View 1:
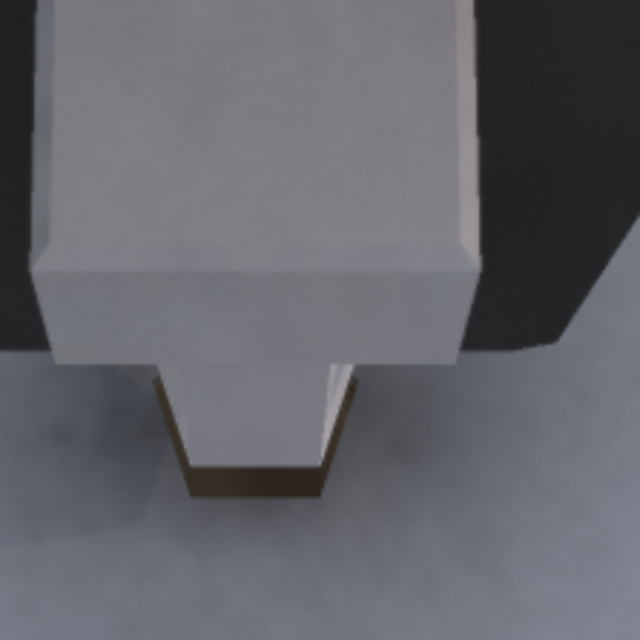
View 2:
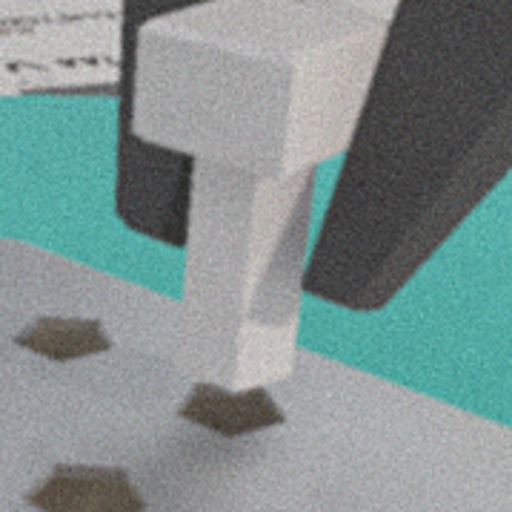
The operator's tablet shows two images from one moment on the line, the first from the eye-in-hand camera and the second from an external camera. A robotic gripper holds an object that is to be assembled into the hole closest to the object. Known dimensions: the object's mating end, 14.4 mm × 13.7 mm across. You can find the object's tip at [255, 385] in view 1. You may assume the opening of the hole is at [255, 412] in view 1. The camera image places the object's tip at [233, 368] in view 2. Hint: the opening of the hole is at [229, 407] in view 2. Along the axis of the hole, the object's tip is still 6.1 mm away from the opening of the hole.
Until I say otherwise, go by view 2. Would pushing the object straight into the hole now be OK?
Yes. It's lined up and straight, so push it straight in.
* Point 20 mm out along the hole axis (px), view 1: [255, 305]
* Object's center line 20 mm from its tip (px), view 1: [255, 269]
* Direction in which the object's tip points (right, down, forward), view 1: [0.00, 0.20, 0.98]
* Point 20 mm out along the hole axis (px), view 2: [244, 269]
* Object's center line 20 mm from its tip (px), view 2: [248, 224]
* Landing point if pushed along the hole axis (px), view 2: [228, 408]
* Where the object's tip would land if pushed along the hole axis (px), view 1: [255, 414]
